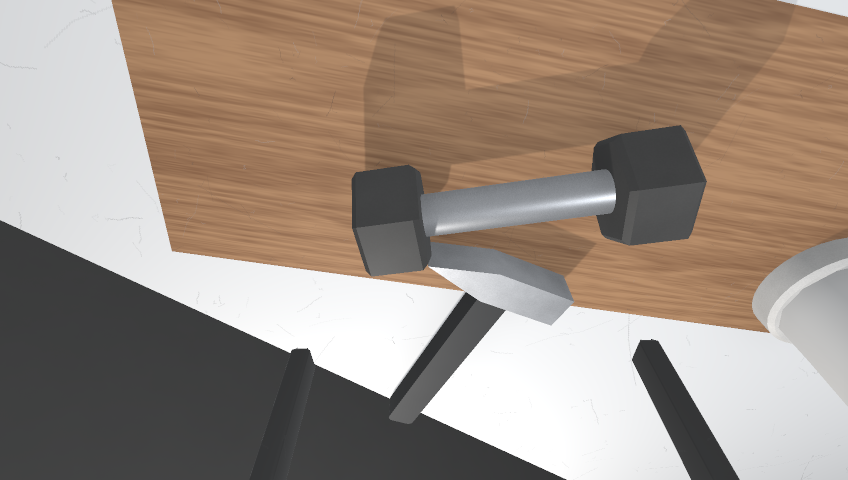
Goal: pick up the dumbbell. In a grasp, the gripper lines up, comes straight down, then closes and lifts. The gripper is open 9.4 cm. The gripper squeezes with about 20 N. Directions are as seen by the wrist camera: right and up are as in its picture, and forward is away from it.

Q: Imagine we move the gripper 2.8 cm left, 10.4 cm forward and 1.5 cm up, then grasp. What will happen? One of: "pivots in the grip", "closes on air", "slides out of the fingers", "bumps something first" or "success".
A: slides out of the fingers

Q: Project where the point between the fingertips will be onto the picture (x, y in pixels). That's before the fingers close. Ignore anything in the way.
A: (399, 271)

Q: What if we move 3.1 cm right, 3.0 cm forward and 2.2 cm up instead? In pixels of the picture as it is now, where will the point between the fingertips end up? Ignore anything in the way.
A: (545, 270)

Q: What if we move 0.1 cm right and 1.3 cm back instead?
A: (482, 364)

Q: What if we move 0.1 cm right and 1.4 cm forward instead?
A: (470, 339)

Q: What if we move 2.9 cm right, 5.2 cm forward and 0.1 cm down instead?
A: (526, 318)
